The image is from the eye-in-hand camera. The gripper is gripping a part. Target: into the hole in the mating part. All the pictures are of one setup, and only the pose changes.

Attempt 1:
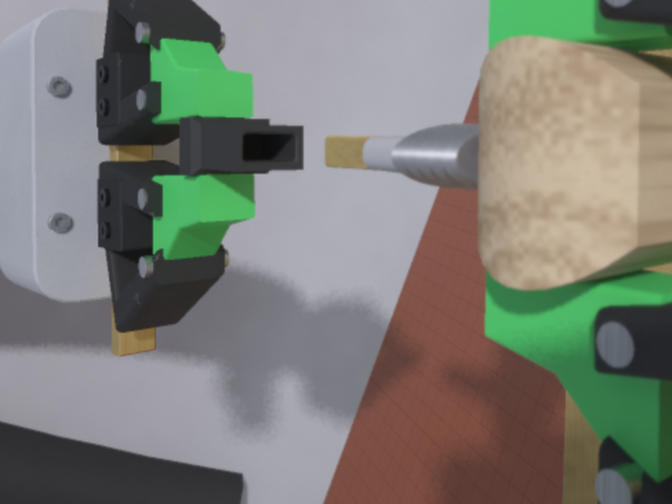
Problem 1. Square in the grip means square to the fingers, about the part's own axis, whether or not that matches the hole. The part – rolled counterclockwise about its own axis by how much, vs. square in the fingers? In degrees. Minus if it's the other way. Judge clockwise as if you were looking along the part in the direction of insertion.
0

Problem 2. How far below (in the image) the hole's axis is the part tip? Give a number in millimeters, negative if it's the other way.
0

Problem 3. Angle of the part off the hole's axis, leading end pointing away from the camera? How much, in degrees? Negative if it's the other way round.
0

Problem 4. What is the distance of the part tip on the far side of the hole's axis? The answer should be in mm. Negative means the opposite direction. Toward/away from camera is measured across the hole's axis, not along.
0

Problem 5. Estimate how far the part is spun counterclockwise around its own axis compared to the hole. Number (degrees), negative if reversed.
0
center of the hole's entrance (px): (270, 147)
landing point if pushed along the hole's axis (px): (270, 147)

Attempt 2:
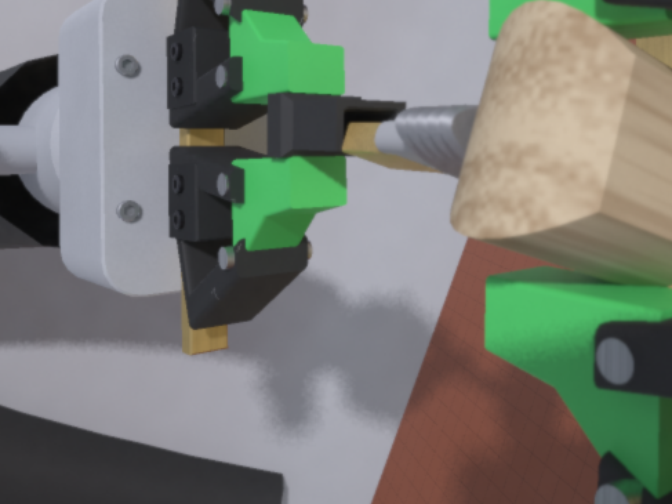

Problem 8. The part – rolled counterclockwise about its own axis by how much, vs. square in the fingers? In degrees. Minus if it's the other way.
-18

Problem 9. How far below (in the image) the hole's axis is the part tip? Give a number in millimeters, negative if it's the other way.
+4

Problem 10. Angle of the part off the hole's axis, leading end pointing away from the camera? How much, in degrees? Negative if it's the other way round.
+4

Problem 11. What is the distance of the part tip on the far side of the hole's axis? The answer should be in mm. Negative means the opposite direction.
-2

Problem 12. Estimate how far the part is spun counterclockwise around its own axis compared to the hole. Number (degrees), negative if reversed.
-18
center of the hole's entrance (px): (372, 125)
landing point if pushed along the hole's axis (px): (363, 146)

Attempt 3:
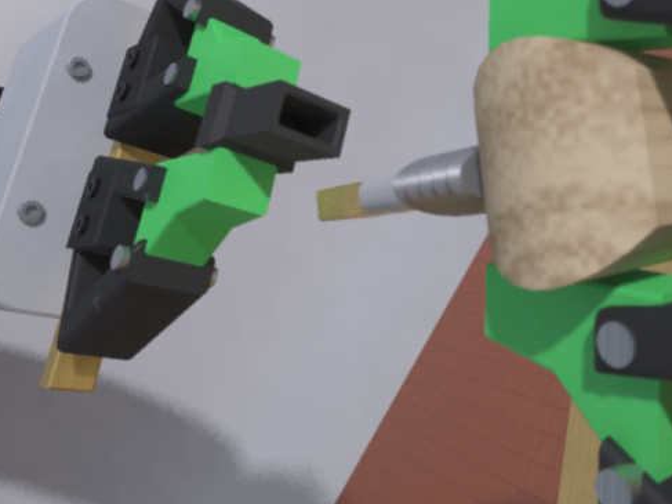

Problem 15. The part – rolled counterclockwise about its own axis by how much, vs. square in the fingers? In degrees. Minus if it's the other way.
0

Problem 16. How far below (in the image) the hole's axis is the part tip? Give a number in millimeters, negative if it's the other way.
+15

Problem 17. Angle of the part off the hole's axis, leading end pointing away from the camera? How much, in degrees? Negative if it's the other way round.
-2

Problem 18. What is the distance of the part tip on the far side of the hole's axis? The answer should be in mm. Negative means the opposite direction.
+1

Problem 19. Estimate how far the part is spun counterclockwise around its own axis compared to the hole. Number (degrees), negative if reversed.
+19
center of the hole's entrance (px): (311, 119)
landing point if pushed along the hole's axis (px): (326, 204)

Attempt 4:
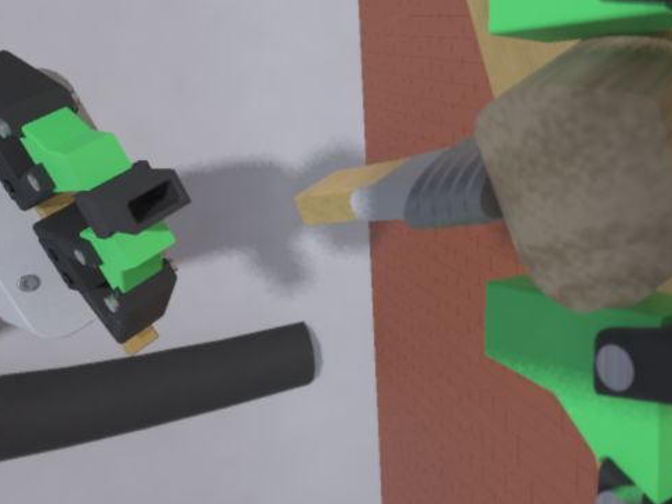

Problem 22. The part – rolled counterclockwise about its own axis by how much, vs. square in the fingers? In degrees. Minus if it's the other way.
+22

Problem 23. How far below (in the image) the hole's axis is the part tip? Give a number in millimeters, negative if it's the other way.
-3

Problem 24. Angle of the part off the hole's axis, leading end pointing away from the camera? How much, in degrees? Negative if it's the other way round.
-7

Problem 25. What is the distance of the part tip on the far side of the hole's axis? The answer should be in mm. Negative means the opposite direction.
-2

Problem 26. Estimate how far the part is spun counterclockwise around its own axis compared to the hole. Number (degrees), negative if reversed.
-5
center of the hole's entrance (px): (155, 201)
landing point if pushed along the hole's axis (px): (146, 188)

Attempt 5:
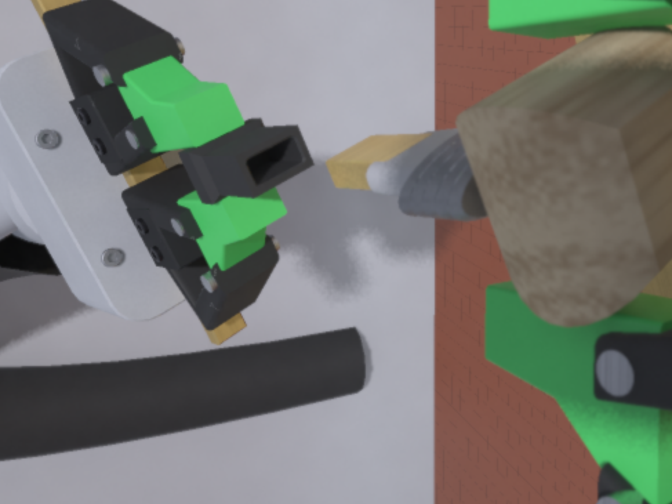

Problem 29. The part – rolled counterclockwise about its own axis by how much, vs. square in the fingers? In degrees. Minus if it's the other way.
+25

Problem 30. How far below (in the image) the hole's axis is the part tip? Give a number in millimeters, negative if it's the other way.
0

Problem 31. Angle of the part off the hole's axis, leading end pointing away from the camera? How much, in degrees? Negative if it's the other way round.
0

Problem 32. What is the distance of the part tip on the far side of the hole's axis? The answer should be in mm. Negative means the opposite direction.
0

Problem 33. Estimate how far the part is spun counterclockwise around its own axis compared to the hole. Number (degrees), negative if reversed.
0
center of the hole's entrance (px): (276, 160)
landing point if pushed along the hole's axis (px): (277, 160)

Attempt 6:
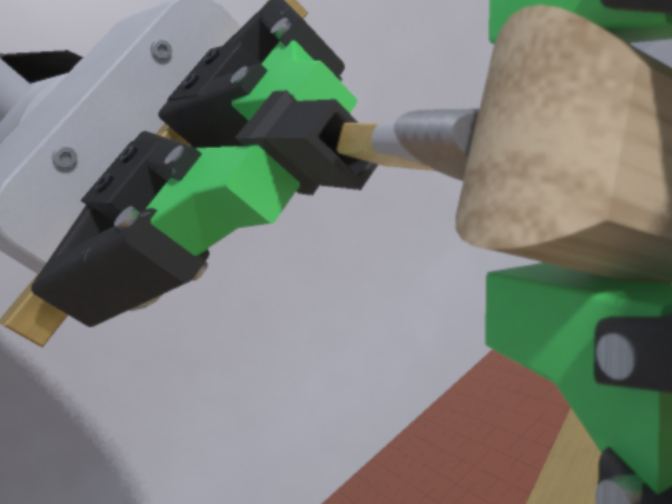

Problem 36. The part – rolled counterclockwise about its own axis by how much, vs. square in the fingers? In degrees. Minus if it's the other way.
-15

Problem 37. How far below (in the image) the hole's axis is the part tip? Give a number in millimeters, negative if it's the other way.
0

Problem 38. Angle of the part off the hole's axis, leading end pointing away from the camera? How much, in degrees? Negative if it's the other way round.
+4

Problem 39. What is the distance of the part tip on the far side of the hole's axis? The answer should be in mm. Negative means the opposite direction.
0

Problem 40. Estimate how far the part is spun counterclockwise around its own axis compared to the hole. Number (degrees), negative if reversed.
+25
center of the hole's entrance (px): (348, 145)
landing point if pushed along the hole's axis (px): (348, 144)

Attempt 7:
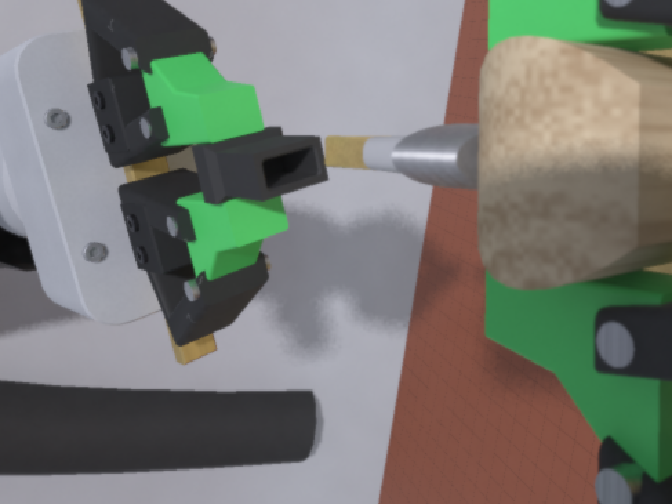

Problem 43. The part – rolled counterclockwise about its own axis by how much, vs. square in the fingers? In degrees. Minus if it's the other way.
0

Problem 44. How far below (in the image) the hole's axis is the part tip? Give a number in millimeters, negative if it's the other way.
-4

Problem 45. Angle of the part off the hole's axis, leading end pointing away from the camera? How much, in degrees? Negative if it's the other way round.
0

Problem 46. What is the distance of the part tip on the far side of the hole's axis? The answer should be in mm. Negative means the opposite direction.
-1

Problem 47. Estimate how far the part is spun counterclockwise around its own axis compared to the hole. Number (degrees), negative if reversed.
-14
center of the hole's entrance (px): (292, 167)
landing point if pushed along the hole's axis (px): (289, 148)

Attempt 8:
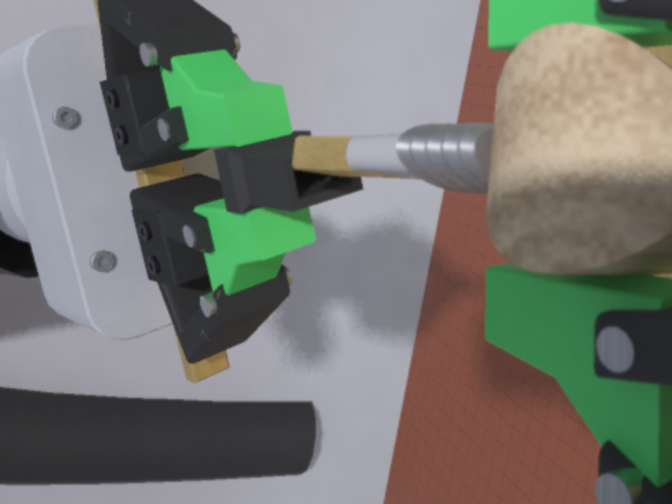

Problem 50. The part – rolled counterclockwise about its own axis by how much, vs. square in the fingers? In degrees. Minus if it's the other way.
-9

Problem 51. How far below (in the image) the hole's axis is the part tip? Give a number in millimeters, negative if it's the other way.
-3

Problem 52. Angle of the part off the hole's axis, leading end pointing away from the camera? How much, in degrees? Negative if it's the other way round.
-10

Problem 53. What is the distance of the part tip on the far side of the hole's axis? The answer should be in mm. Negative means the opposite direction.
-6

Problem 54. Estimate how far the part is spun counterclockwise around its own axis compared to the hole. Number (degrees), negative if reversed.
-21
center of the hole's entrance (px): (325, 175)
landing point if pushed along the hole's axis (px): (296, 155)
